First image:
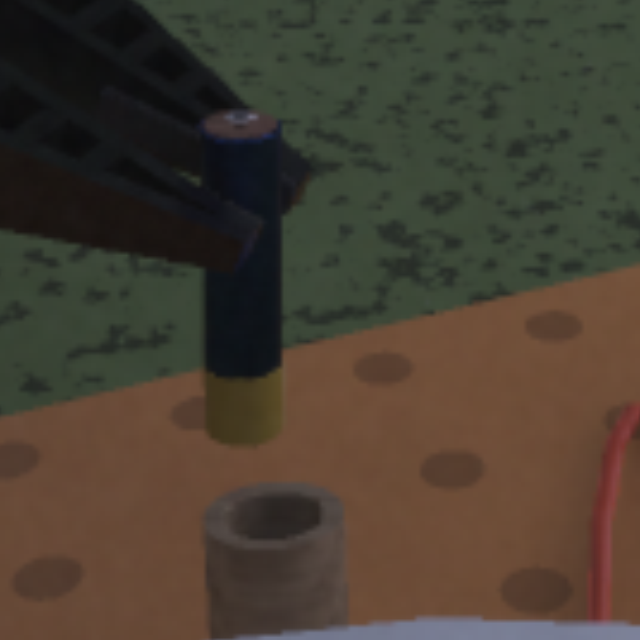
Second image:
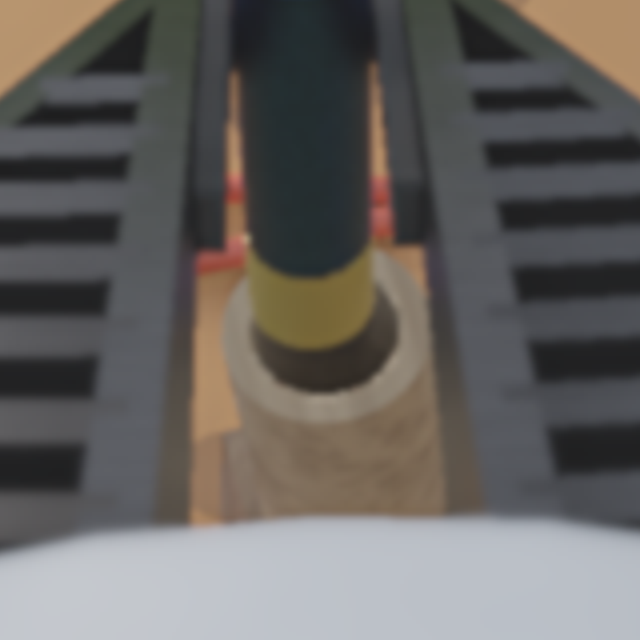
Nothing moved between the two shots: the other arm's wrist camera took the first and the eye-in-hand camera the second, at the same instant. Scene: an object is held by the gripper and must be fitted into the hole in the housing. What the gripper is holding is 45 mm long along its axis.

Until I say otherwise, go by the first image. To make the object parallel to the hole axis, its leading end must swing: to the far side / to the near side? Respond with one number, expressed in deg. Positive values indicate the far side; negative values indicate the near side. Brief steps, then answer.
If it were straight, the object would be seen about 65° from end-on
It's seen about 60° from end-on
Its tail end leans 65 - 60 = 5° to the near side, so its leading end points to the far side
So: -5
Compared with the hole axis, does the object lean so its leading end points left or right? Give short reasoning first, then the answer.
Leading end at (244, 428)
30 mm back along its center line: (241, 223)
If it were straight, that would be at (233, 216)
The difference has a component of 7.9 px right
At about 7.68 px/mm, that's 7.9 / 7.68 = 1.0 mm
Its tail end leans asin(1.0 / 30) = 2° that way, so its leading end points left
So: Left
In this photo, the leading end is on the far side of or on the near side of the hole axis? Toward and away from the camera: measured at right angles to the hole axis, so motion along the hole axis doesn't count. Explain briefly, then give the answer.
The first image: leading end at (244, 428), hole at (273, 514)
The second image: leading end at (311, 299), hole at (326, 329)
Let g be the gap along the axis, d the offset away from the first image's camera, and s the offset to the right in the first image
s ≈ -3.4 mm
In the first image it looks 11.3 mm out along the axis: 0.89 g + 0.46 d = 11.3
In the second image it looks -0.8 mm across the axis (right is positive): -0.96 d - 0.3 s = -0.8
Solving: g = 11.7 mm, d = 1.9 mm
So: Far side
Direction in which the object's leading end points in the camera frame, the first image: [-0.02, 0.96, 0.28]
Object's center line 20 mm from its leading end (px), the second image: (306, 151)
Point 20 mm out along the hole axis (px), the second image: (306, 208)
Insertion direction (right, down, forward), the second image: [0.08, 0.69, 0.72]
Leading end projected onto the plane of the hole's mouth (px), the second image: (323, 366)
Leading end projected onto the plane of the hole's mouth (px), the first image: (248, 509)
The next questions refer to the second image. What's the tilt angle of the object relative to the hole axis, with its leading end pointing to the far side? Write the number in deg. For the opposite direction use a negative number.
-3
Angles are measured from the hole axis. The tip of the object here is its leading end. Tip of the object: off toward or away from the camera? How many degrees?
Toward, 3°
